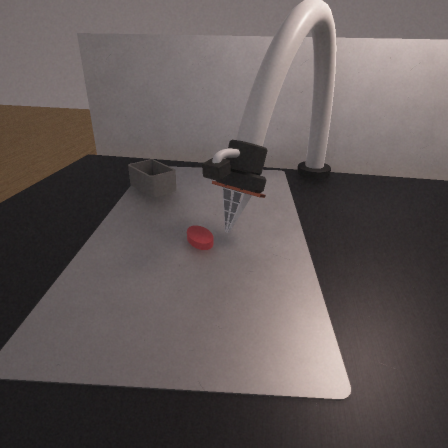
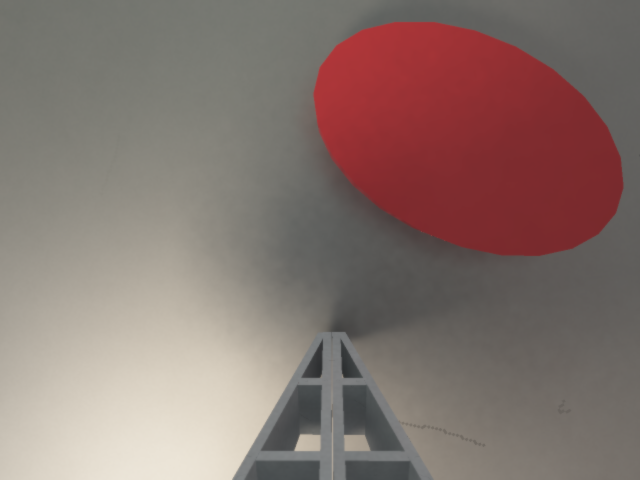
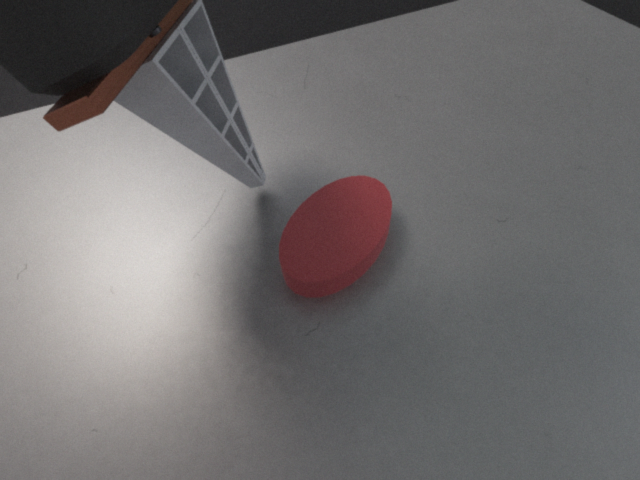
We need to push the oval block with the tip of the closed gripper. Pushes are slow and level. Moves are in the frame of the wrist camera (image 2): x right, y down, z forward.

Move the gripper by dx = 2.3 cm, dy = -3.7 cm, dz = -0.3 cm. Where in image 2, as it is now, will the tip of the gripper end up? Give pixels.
(436, 185)

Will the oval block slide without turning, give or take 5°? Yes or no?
Yes
